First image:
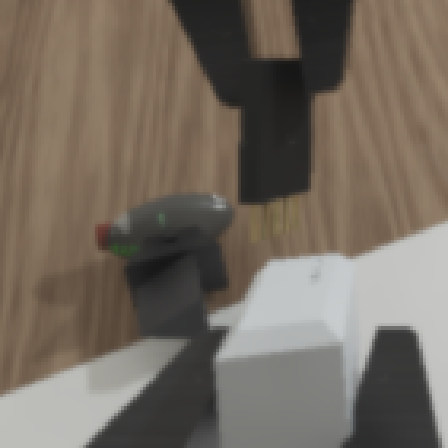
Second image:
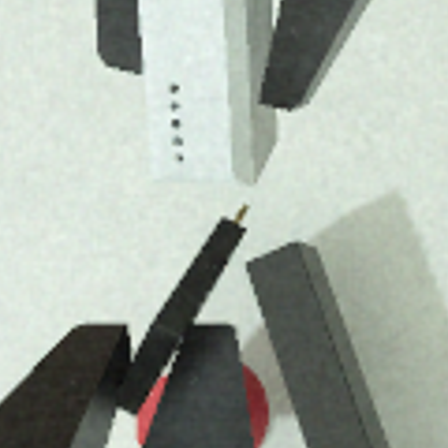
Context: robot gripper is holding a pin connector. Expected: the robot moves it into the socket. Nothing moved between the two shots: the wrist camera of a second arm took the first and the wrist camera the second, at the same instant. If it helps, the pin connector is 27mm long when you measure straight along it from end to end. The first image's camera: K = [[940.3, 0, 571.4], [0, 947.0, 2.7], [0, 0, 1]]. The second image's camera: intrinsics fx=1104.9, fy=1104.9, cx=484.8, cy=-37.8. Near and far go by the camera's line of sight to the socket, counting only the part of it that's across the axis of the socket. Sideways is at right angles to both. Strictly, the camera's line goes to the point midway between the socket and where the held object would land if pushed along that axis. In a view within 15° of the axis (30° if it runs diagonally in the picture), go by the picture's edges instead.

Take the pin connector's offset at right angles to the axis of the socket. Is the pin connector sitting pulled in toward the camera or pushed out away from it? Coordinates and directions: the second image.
Pushed out away from the camera, 9.1 mm.

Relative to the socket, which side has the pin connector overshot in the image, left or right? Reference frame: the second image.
Right

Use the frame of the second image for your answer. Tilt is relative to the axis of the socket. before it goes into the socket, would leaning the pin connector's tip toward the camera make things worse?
yes

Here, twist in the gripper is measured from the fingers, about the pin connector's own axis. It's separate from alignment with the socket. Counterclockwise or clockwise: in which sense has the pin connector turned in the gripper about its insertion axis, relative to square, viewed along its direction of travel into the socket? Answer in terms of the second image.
Clockwise

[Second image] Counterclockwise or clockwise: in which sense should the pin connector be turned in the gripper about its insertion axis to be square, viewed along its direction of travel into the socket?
Counterclockwise

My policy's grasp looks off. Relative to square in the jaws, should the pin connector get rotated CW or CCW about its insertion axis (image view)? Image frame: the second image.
CCW

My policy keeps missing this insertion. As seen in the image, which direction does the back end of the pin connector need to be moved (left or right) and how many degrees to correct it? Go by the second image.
Right, 3 degrees

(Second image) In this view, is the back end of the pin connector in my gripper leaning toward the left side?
Yes

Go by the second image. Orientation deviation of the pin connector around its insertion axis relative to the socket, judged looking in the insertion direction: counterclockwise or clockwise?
clockwise

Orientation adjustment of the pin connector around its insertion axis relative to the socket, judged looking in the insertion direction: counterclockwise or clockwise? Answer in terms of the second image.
counterclockwise
